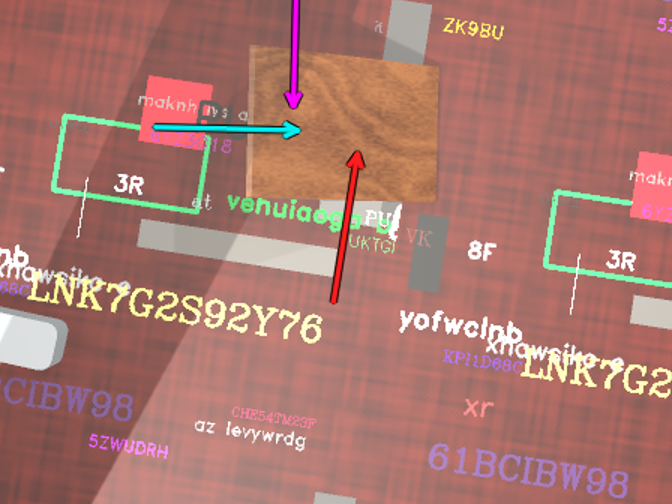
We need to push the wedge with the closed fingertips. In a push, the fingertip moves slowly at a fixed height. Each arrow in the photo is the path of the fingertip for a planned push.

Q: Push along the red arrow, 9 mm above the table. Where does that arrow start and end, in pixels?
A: From [333, 301] to [357, 154]

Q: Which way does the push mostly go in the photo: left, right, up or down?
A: up

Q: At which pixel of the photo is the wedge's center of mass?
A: [323, 129]

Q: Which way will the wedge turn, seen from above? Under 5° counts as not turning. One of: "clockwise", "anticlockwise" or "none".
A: anticlockwise
